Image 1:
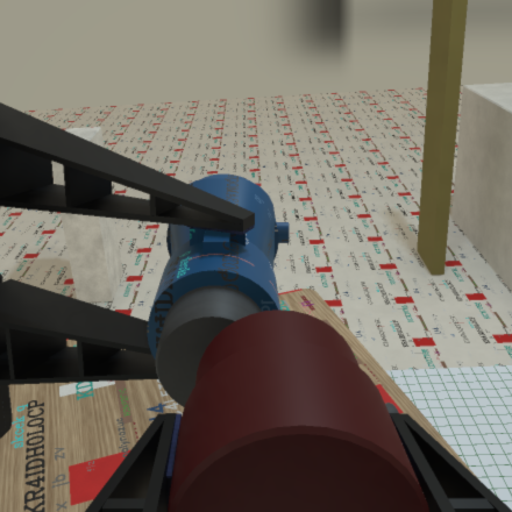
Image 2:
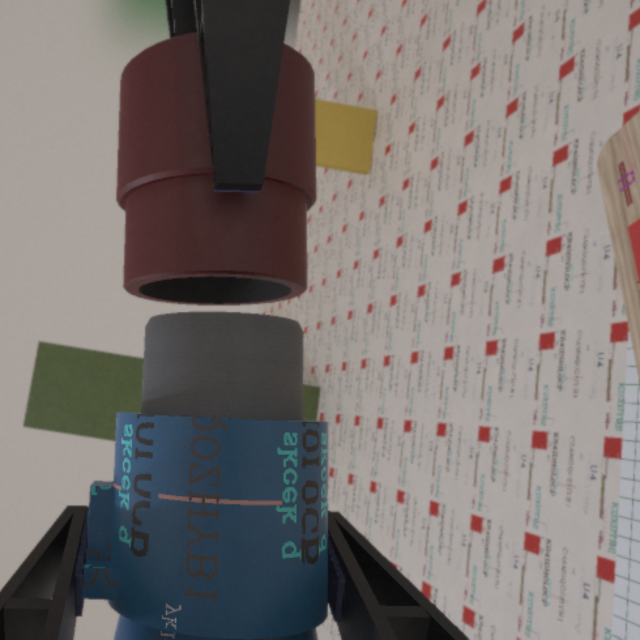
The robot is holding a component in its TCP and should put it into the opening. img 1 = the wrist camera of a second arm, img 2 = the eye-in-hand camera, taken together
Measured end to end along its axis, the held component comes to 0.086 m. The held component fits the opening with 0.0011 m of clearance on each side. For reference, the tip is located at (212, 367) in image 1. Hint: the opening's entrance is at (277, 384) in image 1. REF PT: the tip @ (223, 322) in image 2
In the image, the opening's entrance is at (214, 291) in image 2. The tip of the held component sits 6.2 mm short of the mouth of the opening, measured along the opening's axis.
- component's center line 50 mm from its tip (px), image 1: (220, 265)
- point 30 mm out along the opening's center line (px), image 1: (268, 310)
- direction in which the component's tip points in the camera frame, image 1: [-0.01, 0.28, -0.96]
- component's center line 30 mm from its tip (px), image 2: (217, 556)
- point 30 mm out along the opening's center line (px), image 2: (212, 494)
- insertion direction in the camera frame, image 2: [0.02, -0.99, 0.16]
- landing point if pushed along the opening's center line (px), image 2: (224, 277)
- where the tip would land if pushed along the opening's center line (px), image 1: (211, 385)

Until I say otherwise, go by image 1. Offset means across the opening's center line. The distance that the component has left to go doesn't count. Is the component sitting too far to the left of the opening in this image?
Yes

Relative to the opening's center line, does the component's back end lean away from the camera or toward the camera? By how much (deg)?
toward, 1 degree
